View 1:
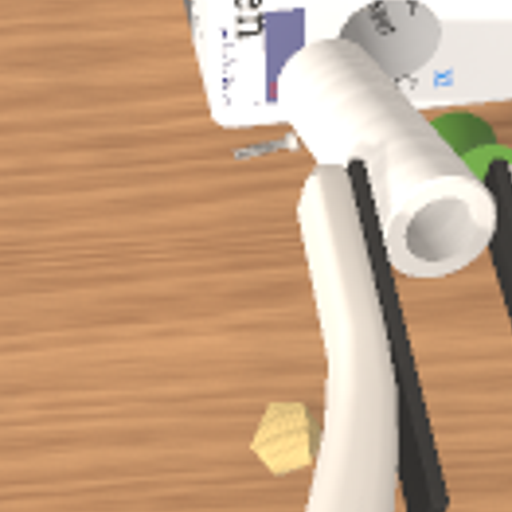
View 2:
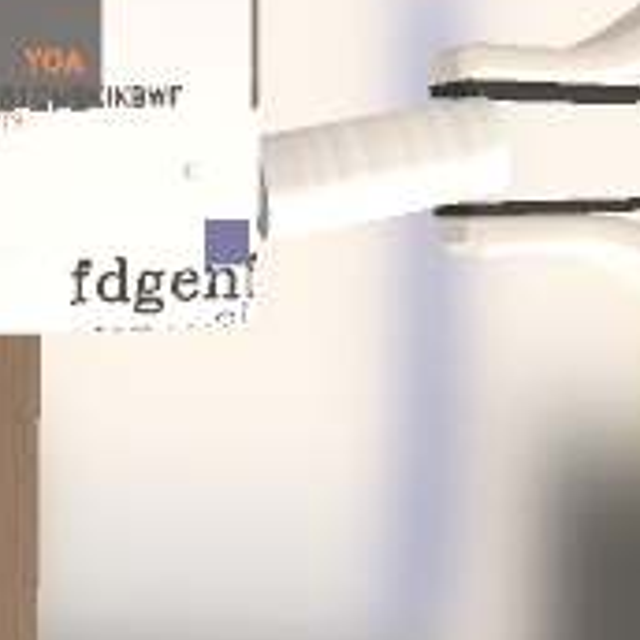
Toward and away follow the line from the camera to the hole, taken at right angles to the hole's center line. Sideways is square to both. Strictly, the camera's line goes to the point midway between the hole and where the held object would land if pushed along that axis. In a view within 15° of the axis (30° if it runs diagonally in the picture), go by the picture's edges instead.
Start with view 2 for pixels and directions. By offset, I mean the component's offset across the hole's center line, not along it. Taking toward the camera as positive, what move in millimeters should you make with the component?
1.3 mm
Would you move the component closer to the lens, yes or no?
Yes
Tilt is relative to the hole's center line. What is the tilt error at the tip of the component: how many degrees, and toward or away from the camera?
7° away from the camera
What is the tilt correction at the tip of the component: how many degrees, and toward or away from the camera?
7° toward the camera
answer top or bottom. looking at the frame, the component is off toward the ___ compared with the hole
bottom
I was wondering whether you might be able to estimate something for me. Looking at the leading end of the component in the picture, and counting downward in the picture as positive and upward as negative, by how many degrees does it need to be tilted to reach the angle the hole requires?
-9°
